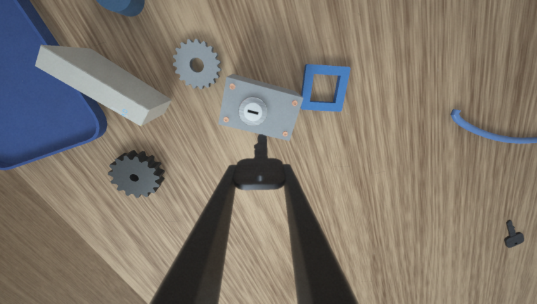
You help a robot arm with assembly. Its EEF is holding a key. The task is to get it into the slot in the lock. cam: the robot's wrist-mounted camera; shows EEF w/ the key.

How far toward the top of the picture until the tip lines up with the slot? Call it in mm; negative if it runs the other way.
9.9
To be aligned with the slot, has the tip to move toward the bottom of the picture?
No
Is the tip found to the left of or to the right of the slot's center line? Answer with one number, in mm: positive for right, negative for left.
5.5
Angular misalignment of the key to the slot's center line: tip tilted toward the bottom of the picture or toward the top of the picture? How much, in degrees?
Up, 4°
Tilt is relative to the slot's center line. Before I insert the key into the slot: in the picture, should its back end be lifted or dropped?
Lifted
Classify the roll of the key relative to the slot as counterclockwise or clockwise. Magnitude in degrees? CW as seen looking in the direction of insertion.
Counterclockwise, 15°
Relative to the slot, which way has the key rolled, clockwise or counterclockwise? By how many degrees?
Counterclockwise, 15°
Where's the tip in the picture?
[260, 135]
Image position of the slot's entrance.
[253, 112]
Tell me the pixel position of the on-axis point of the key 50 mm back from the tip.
[259, 178]
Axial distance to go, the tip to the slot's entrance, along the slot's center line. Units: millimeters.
Hard to tell when looking along the axis: about 13 to 30 mm. A look from the side would settle it.
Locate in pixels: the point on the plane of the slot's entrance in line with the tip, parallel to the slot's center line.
[260, 124]
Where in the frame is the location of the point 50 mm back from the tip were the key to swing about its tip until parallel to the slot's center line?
[262, 172]
